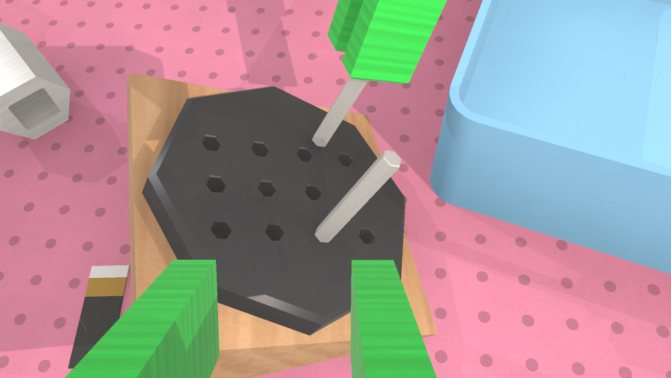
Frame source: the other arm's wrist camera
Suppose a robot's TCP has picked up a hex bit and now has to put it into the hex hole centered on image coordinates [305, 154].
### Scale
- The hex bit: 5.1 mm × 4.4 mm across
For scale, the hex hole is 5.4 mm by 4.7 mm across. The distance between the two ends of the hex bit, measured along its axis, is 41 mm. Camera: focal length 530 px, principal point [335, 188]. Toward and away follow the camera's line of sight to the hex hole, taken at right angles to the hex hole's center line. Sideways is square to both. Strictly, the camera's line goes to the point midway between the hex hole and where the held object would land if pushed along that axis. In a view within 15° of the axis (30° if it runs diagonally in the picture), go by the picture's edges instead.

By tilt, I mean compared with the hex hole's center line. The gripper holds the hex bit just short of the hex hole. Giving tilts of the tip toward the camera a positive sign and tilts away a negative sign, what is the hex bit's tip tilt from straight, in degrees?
-2°
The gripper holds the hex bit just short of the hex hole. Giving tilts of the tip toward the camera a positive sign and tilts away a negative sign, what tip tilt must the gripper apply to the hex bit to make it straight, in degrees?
+2°
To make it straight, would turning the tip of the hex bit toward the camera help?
Yes
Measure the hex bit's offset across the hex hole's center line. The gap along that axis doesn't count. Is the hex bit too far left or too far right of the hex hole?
right
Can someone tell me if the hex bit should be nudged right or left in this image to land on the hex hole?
It should be nudged left.
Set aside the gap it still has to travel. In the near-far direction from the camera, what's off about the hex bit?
It's too far from the camera.
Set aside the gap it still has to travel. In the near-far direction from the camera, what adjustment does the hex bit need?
Move it nearer the camera.
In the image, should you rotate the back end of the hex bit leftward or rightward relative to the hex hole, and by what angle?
Rightward, 2°
